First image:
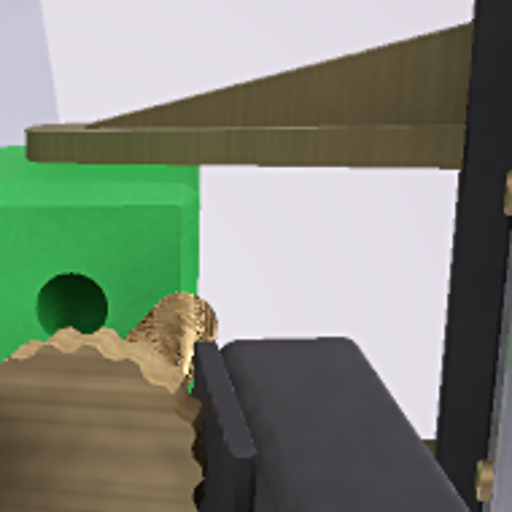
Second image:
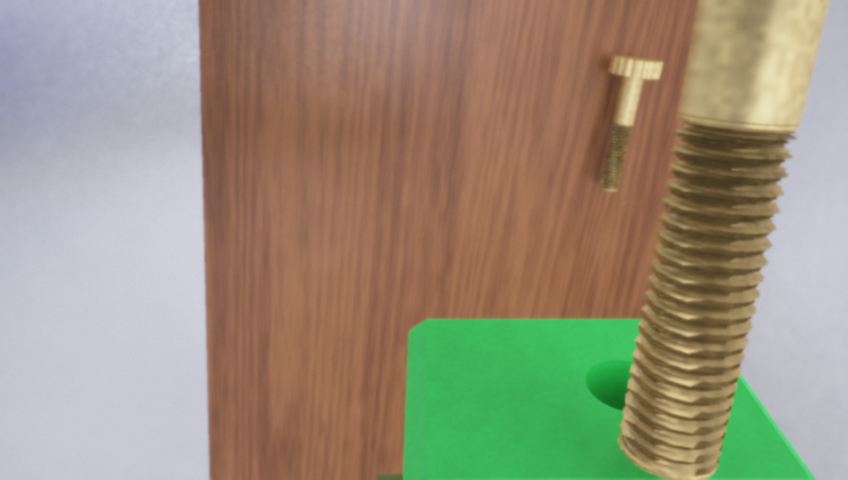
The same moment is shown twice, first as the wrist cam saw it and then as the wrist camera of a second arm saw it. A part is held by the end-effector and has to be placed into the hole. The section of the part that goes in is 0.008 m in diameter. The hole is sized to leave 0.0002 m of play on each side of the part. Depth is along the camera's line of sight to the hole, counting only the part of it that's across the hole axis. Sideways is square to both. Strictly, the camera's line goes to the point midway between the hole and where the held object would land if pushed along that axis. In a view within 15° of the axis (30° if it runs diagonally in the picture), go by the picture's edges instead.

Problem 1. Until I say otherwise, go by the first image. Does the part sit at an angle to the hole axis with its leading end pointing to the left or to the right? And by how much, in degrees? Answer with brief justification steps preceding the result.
Leading end at [183, 325]
50 mm back along its center line: [78, 462]
If it were straight, that would be at [175, 509]
The difference has a component of 104.1 px to the left
At about 13.33 px/mm, that's 104.1 / 13.33 = 7.8 mm
Its rear end leans asin(7.8 / 50) = 9° that way, so its leading end points to the right
=> right, 9°
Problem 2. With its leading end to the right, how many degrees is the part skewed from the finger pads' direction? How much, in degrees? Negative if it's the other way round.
15
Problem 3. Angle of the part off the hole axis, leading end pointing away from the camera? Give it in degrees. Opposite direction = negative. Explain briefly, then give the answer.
Leading end at [183, 325]
50 mm back along its center line: [78, 462]
If it were straight, that would be at [175, 509]
The difference has a component of 23.5 px nearer to the camera
At about 12.16 px/mm, that's 23.5 / 12.16 = 1.9 mm
Its rear end leans asin(1.9 / 50) = 2° that way, so its leading end points further from the camera
=> 2
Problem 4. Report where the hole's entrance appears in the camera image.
[71, 308]
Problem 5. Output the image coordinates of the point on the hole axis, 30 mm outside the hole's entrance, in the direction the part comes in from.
[41, 392]
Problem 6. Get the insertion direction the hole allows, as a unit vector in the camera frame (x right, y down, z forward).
[0.15, -0.34, 0.93]
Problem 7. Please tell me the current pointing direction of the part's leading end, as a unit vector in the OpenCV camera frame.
[0.29, -0.26, 0.92]
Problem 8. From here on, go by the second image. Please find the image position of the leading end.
[666, 452]
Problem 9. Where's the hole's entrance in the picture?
[627, 385]
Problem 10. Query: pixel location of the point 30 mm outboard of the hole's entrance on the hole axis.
[678, 92]
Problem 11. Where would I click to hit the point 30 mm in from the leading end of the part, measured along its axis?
[745, 77]
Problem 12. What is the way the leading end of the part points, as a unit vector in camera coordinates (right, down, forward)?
[-0.07, 0.95, 0.30]
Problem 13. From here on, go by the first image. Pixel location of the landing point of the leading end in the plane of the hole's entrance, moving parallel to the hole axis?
[184, 317]
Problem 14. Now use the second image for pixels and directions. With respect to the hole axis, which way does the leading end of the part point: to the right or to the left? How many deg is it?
0°
